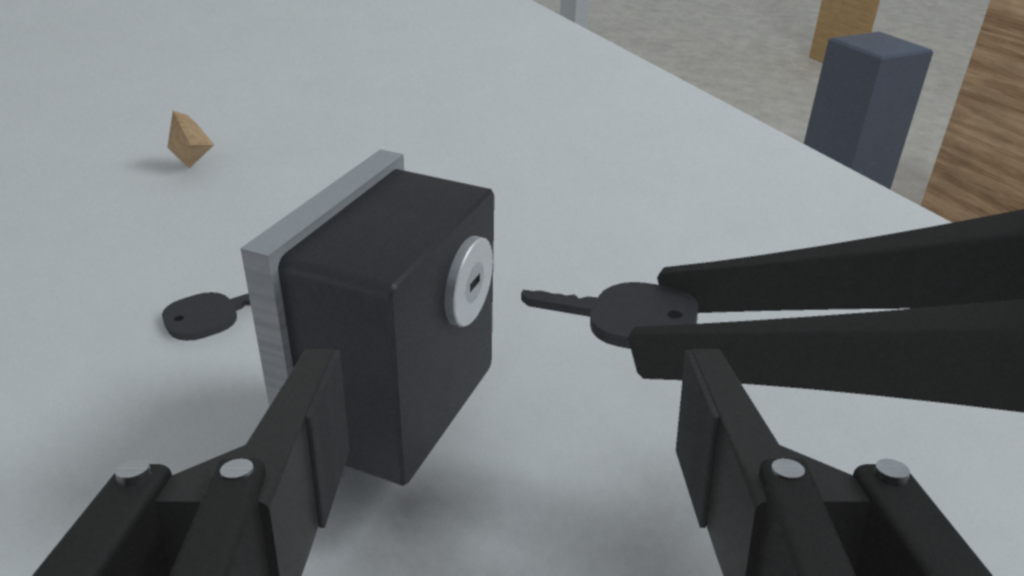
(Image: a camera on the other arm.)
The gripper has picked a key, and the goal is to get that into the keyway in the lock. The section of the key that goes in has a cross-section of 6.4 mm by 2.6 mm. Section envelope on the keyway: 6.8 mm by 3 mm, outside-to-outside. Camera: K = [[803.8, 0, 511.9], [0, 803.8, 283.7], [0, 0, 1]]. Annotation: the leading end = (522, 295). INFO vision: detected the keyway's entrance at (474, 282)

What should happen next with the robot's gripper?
Swing the key's tail end 5° toward the bottom of the picture and 3° to the far side, pivoting on its leading end. Then push it straight in.

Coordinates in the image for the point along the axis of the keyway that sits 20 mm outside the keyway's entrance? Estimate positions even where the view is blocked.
(538, 298)

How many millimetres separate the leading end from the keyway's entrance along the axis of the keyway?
15 mm

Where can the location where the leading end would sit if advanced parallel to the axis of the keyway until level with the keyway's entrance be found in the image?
(474, 283)
